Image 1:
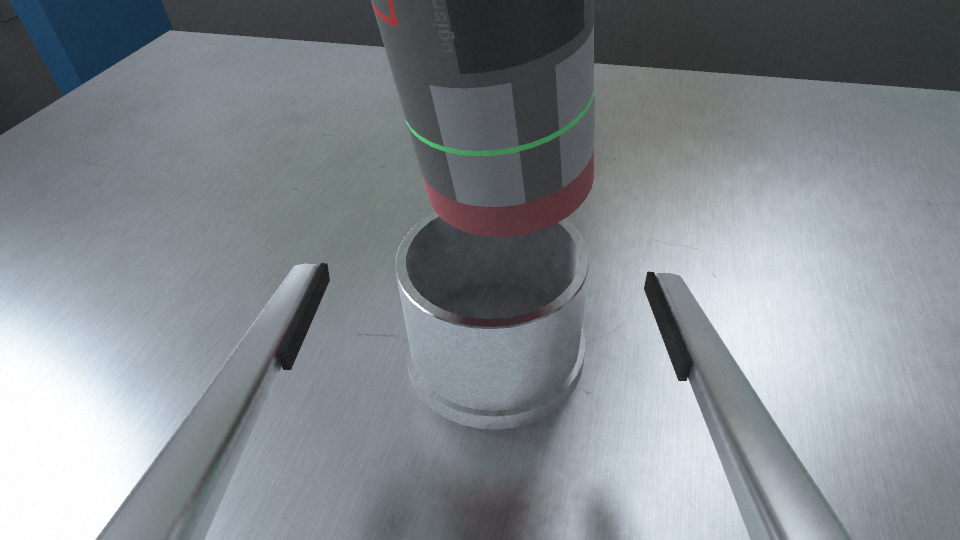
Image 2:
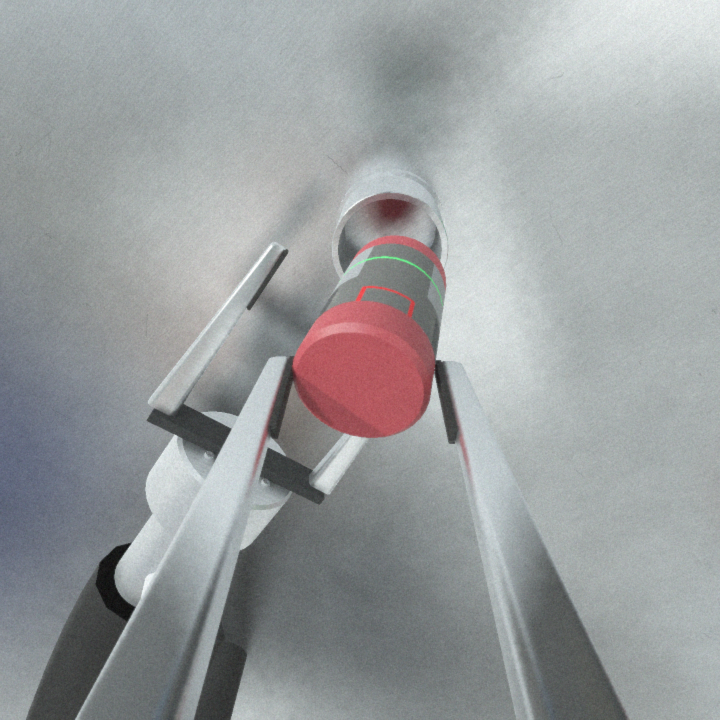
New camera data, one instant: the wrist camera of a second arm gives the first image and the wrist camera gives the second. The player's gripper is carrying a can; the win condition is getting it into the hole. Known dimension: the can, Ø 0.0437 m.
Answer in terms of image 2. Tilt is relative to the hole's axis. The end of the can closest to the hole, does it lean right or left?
It leans right.
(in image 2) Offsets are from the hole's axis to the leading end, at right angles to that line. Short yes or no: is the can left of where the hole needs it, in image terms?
No
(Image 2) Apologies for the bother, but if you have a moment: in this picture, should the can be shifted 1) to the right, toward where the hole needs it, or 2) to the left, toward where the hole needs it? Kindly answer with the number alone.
2
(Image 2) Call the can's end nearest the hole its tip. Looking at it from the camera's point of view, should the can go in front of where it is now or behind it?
front
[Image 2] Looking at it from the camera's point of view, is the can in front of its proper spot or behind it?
behind
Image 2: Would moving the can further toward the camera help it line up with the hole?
Yes
